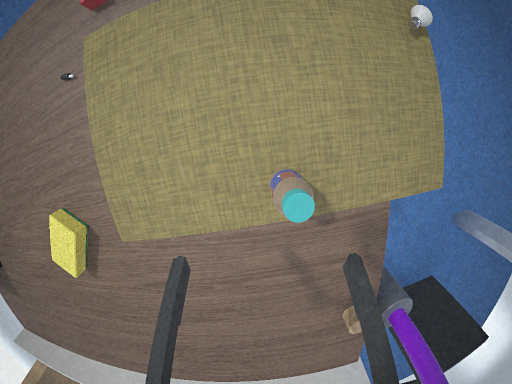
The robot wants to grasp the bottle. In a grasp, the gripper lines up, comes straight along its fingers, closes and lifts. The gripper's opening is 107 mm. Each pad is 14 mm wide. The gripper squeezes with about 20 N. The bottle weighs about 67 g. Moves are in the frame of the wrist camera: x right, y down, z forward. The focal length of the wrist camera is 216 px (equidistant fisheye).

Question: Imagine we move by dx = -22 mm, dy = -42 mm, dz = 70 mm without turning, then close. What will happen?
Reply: A finger hits the bottle on the way in.

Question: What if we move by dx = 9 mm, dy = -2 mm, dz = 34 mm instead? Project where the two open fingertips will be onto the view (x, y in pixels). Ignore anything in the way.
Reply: [211, 248] and [339, 246]

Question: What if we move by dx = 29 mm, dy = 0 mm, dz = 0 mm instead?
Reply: [231, 265] and [379, 256]

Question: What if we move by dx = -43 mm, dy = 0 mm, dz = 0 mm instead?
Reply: [134, 257] and [284, 264]

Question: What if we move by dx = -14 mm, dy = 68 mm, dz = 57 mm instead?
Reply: [196, 306] and [303, 307]
